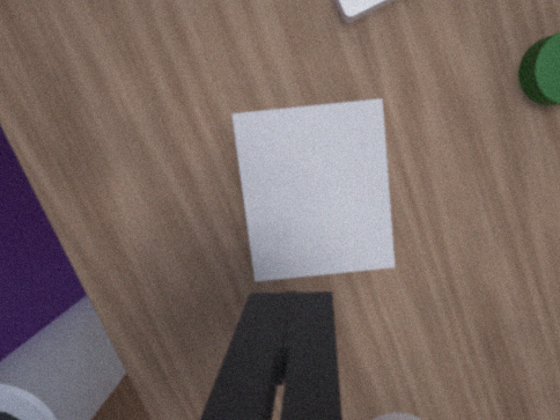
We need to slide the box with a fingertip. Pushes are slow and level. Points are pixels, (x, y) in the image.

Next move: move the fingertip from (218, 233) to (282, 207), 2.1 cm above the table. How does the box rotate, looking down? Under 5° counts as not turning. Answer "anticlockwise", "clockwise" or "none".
none
